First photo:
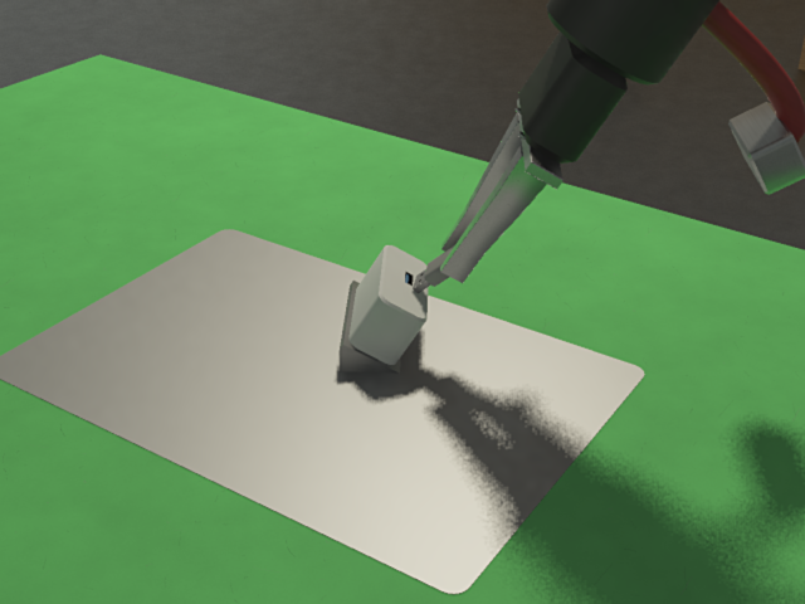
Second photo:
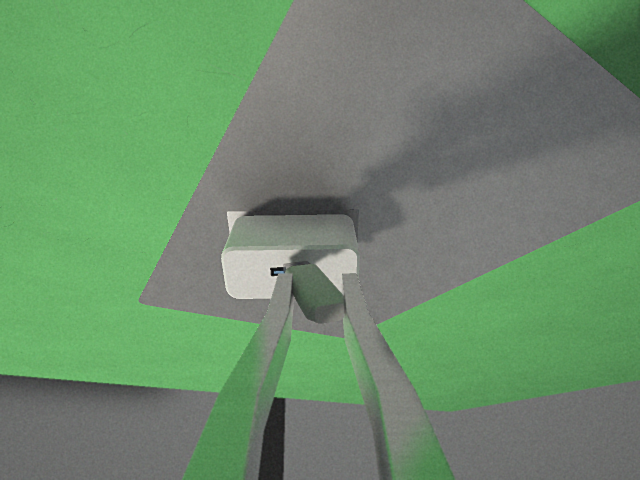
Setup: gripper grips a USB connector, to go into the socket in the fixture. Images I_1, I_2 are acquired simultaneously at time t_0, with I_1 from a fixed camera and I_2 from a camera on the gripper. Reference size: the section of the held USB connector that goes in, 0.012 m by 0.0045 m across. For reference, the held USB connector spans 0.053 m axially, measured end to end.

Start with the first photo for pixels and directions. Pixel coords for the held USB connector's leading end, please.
(417, 284)
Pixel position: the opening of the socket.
(409, 278)
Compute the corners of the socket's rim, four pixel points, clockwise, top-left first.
(405, 271), (413, 275), (412, 286), (404, 282)
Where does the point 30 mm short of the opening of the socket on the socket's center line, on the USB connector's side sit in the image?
(436, 238)
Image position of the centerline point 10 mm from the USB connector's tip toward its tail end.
(429, 276)
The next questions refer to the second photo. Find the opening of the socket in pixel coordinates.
(283, 271)
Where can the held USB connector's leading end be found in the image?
(295, 266)
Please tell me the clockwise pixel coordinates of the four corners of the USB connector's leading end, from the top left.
(283, 263), (307, 260), (308, 269), (283, 272)
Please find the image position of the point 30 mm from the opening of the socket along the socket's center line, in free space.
(278, 311)
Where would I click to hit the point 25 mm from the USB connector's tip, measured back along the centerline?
(309, 285)
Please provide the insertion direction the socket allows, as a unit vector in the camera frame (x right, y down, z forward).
[-0.02, -0.48, 0.87]
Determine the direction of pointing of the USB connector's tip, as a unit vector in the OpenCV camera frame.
[-0.28, -0.25, 0.93]
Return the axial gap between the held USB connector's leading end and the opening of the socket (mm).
2.1 mm
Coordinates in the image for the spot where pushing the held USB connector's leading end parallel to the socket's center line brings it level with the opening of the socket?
(296, 264)
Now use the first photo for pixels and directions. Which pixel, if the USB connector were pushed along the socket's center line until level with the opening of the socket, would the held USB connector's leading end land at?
(415, 287)
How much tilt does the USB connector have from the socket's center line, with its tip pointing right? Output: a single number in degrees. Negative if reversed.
-17
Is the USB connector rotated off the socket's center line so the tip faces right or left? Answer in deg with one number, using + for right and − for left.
-17
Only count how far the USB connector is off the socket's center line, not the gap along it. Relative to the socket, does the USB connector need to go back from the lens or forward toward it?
Back from the lens, 4.9 mm.
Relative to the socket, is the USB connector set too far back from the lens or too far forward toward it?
Too far forward toward the lens, 4.9 mm.
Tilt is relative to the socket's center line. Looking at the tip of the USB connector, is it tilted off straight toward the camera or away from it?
Away
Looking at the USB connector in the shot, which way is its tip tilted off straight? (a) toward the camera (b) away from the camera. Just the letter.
b
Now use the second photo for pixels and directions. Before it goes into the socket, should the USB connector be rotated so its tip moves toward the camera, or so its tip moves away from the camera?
It should be rotated so its tip moves toward the camera.
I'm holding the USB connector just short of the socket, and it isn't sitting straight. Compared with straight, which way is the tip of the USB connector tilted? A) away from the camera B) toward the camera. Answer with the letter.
A
